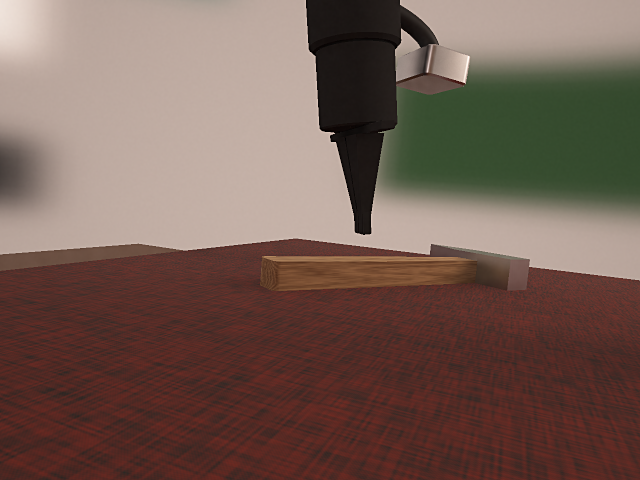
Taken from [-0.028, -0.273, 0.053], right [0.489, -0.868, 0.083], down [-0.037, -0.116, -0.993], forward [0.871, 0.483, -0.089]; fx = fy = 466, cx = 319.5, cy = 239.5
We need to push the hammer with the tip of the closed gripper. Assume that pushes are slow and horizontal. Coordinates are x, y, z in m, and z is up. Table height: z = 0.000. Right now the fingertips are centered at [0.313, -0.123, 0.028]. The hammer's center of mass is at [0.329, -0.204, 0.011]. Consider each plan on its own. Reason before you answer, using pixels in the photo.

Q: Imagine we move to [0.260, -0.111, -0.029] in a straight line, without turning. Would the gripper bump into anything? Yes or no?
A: Path of the gripper's tip: [363, 233] to [311, 310]
Height above the table: 0.028 m to -0.029 m
After 0.037 m, a finger hits the table at [332, 267].
Answer: Yes

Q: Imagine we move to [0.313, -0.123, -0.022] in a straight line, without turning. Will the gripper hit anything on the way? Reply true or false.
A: Path of the gripper's tip: [363, 233] to [357, 294]
Height above the table: 0.028 m to -0.022 m
After 0.028 m, a finger hits the table at [352, 266].
Answer: true

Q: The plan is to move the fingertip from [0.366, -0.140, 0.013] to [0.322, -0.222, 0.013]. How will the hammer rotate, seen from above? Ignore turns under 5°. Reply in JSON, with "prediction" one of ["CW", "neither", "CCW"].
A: Center of mass: [468, 267]
Path: [403, 250] to [492, 268]
Looking along the push, its line passes 0.002 m left of the center of mass.
That leaves almost no lever to turn it.
Answer: {"prediction": "neither"}
